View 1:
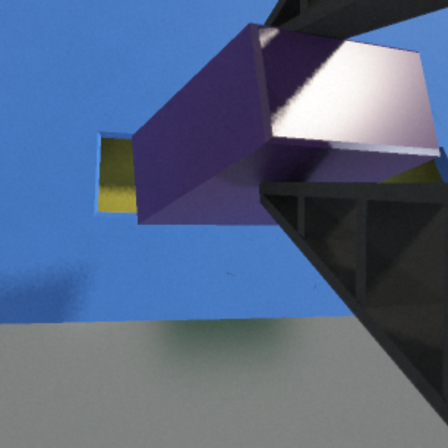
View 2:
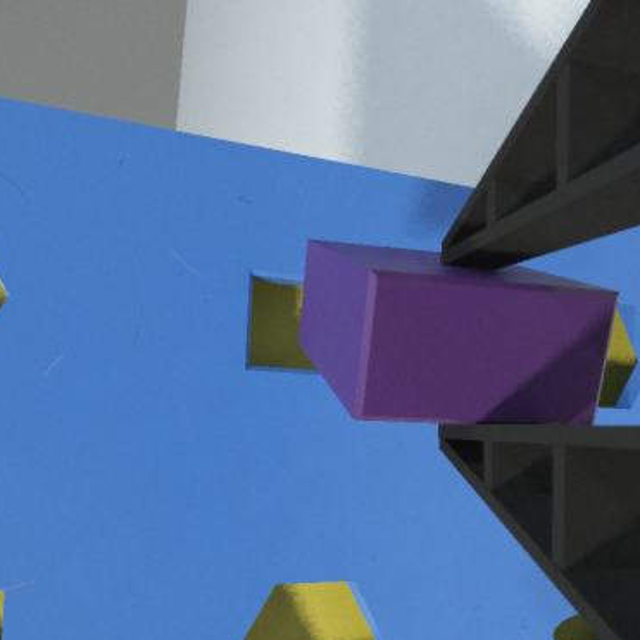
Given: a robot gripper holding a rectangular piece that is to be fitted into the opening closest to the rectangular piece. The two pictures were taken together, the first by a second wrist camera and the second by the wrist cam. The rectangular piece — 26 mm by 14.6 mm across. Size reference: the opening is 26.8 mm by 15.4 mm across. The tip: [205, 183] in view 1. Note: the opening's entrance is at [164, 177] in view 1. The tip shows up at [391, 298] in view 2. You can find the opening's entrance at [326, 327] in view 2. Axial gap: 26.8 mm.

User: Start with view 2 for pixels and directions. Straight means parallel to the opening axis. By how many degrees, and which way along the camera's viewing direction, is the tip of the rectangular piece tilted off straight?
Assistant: 15° away from the camera
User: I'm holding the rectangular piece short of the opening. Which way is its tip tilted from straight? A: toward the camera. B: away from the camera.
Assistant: B
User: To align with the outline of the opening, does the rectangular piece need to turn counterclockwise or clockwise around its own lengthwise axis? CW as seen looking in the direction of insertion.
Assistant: clockwise
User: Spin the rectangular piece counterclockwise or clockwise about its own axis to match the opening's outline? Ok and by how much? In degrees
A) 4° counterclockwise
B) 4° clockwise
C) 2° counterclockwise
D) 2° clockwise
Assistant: D
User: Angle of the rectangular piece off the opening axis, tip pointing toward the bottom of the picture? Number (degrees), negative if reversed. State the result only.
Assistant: -12
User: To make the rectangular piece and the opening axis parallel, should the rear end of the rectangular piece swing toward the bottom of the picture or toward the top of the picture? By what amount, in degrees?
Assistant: up, 12°
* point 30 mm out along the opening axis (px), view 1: [211, 176]
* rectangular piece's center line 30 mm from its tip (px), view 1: [308, 118]
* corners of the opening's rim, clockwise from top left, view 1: [101, 135], [227, 143], [224, 216], [98, 212]
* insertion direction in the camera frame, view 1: [-0.32, 0.01, 0.95]
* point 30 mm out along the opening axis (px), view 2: [400, 304]
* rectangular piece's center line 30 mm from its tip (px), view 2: [460, 338]
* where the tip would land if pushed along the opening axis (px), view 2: [326, 320]
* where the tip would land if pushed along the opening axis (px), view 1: [164, 183]
